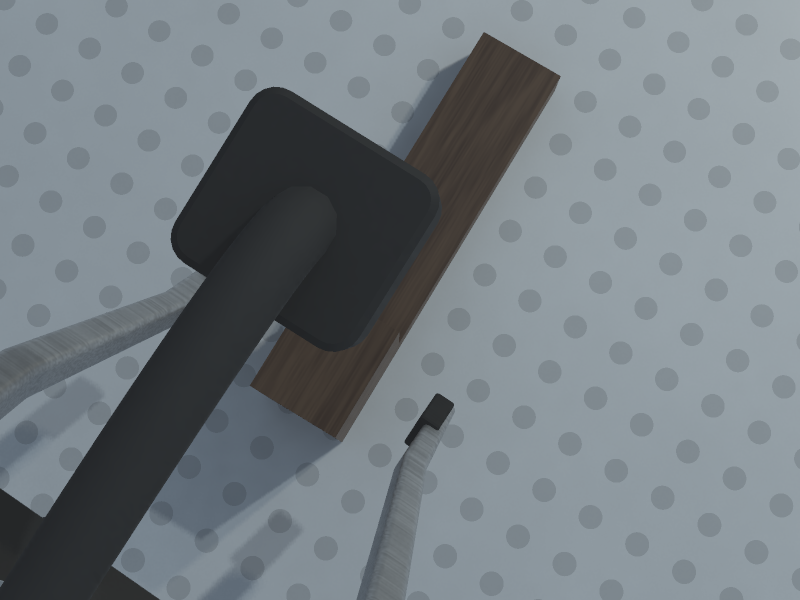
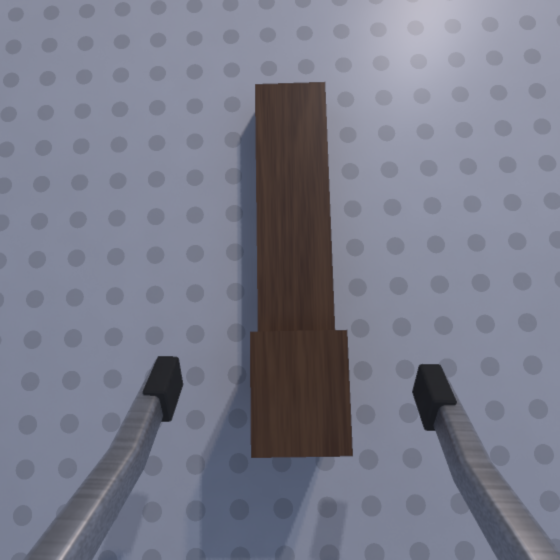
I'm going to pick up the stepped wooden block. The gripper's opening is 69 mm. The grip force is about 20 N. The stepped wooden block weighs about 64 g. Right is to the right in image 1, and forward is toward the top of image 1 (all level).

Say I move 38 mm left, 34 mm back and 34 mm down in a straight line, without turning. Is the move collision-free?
Yes.
